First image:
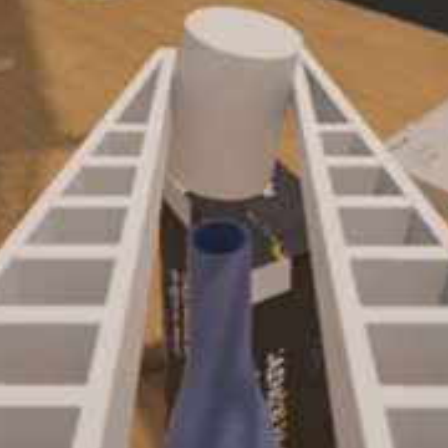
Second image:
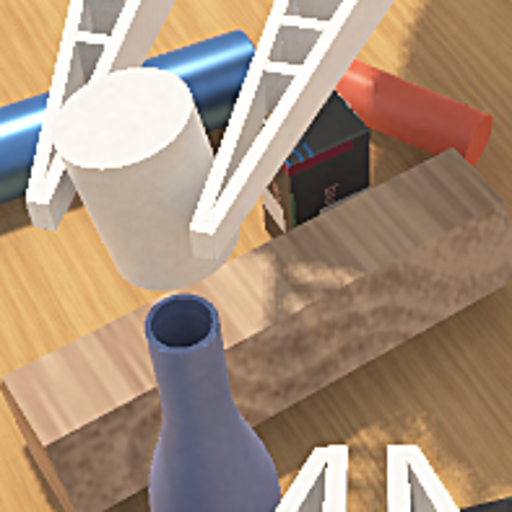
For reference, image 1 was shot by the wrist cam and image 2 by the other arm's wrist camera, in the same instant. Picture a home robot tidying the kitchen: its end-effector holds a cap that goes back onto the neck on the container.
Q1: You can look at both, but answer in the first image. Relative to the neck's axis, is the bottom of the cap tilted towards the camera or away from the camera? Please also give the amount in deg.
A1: away, 1°
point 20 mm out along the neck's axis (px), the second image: (163, 229)
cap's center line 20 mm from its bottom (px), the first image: (241, 45)
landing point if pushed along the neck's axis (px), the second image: (189, 307)
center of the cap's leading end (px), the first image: (216, 166)
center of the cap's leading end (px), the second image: (176, 241)
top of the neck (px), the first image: (218, 237)
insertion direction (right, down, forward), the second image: [0.01, 0.61, 0.80]
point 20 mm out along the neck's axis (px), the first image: (217, 124)
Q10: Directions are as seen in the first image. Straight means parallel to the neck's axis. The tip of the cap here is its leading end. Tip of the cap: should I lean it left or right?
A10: Right.
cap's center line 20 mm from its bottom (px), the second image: (127, 130)
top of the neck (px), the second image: (181, 322)
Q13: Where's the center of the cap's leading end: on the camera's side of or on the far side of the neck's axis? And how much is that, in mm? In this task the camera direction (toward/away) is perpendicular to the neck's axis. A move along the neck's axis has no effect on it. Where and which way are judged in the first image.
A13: camera's side, 2.6 mm
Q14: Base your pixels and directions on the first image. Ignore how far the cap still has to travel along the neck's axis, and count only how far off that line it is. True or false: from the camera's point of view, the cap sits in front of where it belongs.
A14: True
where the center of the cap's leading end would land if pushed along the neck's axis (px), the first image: (217, 248)
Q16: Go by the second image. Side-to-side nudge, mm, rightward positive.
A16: -1.4 mm
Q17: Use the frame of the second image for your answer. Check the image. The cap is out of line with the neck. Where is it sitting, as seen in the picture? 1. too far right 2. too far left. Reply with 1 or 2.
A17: 1
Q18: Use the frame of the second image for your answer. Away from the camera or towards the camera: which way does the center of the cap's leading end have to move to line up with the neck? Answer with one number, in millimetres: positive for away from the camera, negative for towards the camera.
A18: -2.3
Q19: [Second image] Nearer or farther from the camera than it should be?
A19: farther
